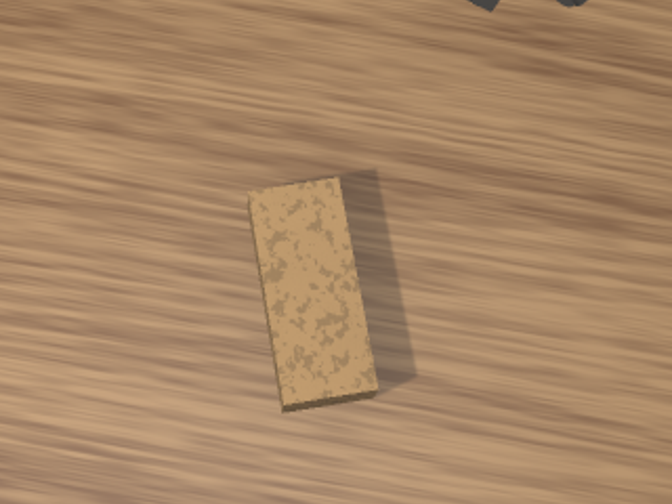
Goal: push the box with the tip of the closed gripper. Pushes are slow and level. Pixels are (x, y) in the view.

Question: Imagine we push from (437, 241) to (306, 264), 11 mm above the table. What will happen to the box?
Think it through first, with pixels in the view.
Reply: In the view, it goes mostly left.
The center of mass is at (310, 294).
The push's line passes above the center of mass.
Pushing left, above the center of mass, turns it counterclockwise.
Answer: It slides, and turns counterclockwise by about 35° (seen from above).
